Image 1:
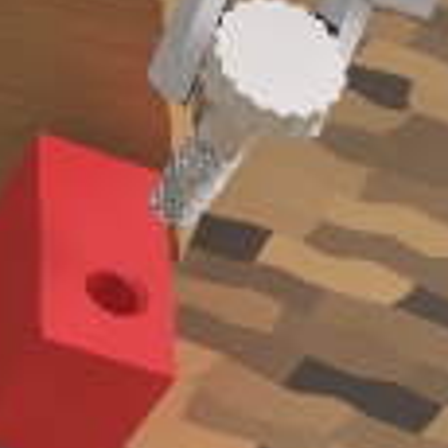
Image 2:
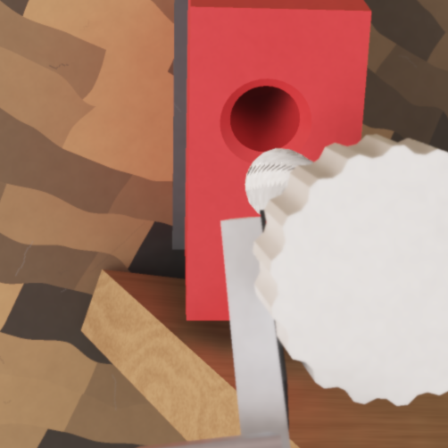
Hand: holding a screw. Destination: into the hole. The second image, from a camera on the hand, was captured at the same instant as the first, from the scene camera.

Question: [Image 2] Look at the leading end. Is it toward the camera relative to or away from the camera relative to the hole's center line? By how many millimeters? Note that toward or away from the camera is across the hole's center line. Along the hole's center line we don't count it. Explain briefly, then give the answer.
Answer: Image 2: leading end at (279, 183), hole at (265, 122)
Image 1: leading end at (174, 205), hole at (115, 287)
Let g be the gap along the axis, d the offset away from image 2's camera, and s the offset to the right in image 2
s ≈ -0.1 mm
In image 2 it looks 10.1 mm out along the axis: 0.35 g + 0.94 d = 10.1
In image 1 it looks 22.2 mm out along the axis: 0.77 g + 0.48 d - 0.42 s = 22.2
Solving: g = 28.8 mm, d = 0.0 mm
Answer: 0.0 mm

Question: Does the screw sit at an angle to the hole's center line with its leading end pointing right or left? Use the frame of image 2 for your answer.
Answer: Left

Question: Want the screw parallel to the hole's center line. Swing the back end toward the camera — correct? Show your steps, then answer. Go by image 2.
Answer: Leading end at (279, 183)
50 mm back along its center line: (371, 255)
If it were straight, that would be at (317, 347)
The difference has a component of 70.8 px toward the camera
At about 7.32 px/mm, that's 70.8 / 7.32 = 9.7 mm
Its back end leans asin(9.7 / 50) = 11° that way, so its leading end points away from the camera
Answer: No

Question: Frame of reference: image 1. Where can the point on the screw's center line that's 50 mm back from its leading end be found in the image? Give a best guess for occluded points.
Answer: (261, 84)

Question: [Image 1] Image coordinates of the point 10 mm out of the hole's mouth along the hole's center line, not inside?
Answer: (135, 259)

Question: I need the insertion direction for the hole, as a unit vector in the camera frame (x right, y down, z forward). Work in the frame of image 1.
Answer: [-0.51, 0.63, 0.59]

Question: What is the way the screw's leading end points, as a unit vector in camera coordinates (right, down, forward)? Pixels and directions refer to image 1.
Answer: [-0.42, 0.47, 0.77]

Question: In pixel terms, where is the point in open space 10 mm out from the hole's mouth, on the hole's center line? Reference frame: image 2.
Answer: (270, 141)

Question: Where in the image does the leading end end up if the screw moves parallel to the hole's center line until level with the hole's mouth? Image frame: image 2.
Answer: (265, 123)

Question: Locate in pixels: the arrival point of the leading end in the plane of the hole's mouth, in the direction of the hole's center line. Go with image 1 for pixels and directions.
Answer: (115, 287)

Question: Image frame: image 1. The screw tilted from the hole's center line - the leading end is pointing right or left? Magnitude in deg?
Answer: 0°

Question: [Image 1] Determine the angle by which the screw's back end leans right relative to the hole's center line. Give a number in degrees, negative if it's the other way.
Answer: 0
